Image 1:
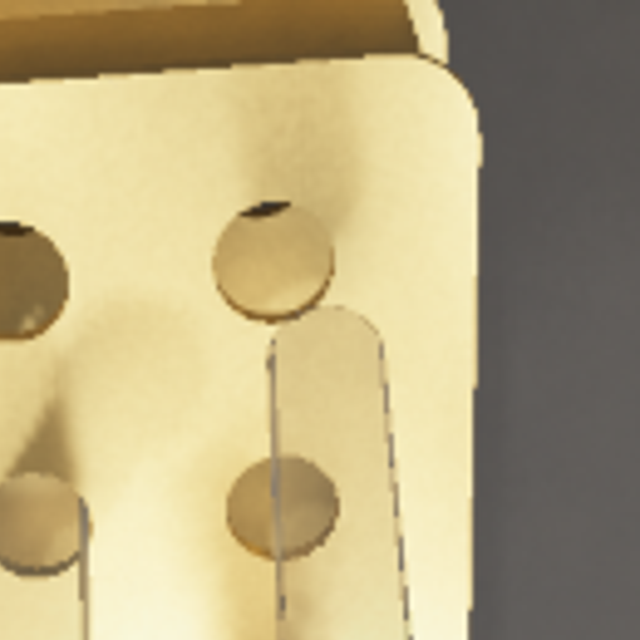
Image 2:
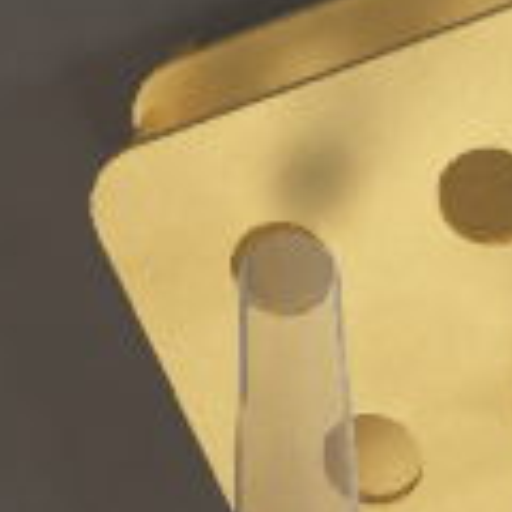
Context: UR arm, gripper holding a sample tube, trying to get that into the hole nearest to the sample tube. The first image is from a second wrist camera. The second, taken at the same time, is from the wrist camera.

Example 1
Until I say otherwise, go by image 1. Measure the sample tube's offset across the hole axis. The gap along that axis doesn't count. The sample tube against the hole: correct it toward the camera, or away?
toward the camera

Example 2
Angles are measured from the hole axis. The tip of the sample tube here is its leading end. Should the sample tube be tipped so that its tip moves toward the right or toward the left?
Its tip should move toward the left.

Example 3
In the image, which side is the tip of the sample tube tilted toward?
Right

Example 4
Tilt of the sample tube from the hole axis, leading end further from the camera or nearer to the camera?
Nearer

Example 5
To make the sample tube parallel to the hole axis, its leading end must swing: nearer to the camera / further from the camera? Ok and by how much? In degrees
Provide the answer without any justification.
7 degrees further

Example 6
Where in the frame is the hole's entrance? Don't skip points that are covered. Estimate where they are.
[273, 263]

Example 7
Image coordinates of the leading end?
[325, 352]

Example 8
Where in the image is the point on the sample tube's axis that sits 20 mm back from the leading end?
[336, 512]

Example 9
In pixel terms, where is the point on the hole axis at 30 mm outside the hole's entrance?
[303, 444]

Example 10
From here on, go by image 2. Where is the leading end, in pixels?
[288, 274]

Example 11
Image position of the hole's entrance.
[281, 269]

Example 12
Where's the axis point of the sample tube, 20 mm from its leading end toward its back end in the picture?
[293, 396]

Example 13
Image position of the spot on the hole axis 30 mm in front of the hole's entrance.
[235, 451]

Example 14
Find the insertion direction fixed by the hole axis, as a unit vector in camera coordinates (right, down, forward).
[0.17, -0.23, 0.96]

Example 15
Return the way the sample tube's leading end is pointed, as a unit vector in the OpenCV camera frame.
[0.04, -0.22, 0.98]

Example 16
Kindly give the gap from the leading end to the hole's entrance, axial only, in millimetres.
9.0

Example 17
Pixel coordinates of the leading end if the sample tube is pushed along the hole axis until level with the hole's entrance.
[300, 227]

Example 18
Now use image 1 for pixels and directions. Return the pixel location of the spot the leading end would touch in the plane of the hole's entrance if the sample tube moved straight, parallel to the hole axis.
[315, 302]

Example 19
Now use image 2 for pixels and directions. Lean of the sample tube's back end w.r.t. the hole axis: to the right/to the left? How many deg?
7 degrees right

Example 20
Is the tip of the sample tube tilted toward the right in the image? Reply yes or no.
no
